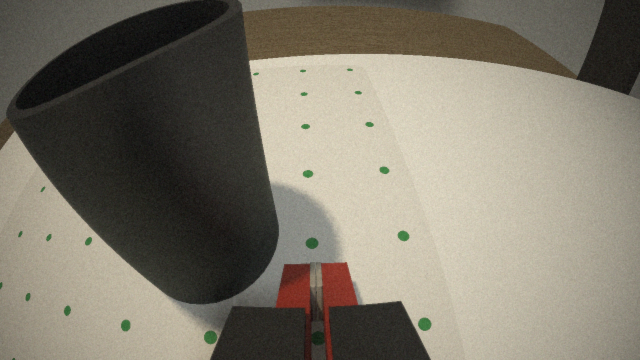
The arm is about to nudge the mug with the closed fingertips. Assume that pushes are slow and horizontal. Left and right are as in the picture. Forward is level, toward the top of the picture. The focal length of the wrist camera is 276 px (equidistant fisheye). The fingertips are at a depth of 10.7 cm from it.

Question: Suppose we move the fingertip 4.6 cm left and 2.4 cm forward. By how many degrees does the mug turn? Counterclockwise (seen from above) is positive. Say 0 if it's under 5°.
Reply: 0

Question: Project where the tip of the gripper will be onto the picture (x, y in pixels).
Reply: (218, 227)

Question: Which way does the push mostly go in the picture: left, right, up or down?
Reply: left

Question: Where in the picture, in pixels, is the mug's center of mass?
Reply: (166, 166)

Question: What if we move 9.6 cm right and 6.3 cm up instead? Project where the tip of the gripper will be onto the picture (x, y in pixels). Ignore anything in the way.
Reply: (597, 173)
